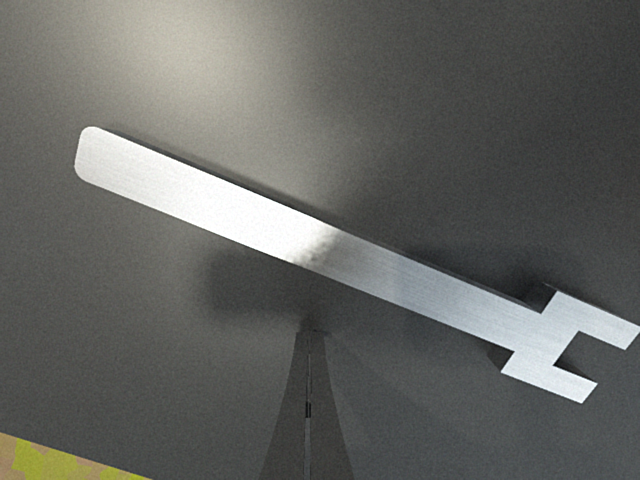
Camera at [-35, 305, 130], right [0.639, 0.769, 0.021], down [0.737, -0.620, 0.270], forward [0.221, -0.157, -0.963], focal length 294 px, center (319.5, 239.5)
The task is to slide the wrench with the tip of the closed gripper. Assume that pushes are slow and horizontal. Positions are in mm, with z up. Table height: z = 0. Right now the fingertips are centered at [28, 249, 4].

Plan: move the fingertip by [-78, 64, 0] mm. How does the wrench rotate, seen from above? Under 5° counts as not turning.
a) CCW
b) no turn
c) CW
c
